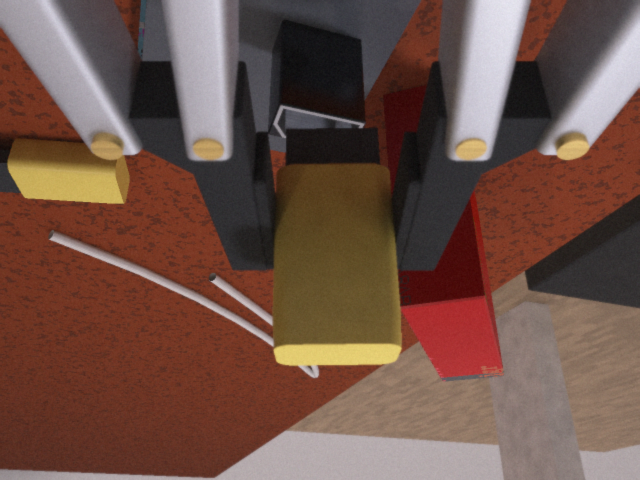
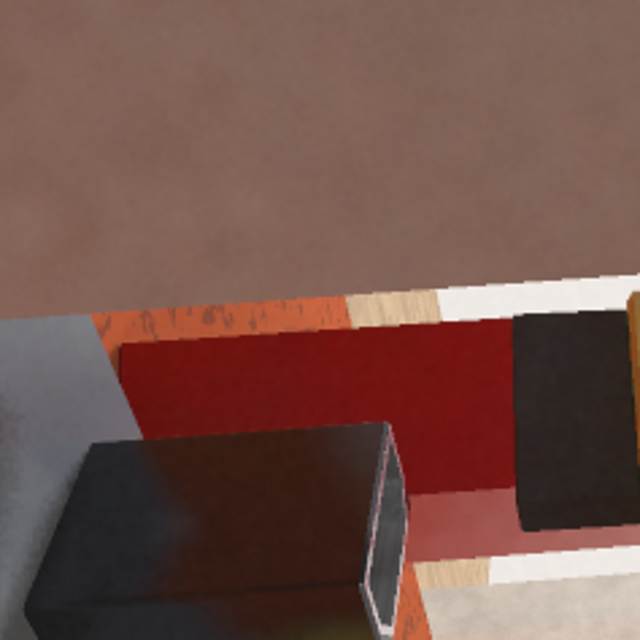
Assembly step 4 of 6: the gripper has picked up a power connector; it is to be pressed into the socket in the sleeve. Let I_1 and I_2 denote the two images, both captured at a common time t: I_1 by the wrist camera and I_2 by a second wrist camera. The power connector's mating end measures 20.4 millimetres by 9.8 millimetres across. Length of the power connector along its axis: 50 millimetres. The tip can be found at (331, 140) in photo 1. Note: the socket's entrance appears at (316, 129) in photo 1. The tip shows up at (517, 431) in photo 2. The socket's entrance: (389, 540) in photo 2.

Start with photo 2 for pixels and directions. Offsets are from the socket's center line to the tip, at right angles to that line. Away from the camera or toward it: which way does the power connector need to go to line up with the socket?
away
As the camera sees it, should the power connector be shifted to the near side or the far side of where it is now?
the far side
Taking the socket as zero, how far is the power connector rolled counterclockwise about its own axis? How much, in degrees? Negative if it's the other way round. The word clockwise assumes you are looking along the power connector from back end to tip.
18
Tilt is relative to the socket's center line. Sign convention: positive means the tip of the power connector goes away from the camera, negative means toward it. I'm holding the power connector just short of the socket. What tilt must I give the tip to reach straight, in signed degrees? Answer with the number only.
2
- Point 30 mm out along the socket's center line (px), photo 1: (316, 227)
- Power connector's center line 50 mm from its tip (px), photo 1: (337, 353)
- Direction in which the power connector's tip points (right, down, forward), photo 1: [-0.01, -0.89, 0.45]
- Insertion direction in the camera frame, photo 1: [0.00, -0.87, 0.49]
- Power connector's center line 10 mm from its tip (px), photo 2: (623, 425)
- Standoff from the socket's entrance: 15 mm
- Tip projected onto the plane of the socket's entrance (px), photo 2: (359, 443)
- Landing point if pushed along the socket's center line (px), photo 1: (330, 92)
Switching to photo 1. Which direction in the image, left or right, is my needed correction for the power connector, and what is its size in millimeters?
Left, 4 mm
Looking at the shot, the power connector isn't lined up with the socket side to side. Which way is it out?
Right
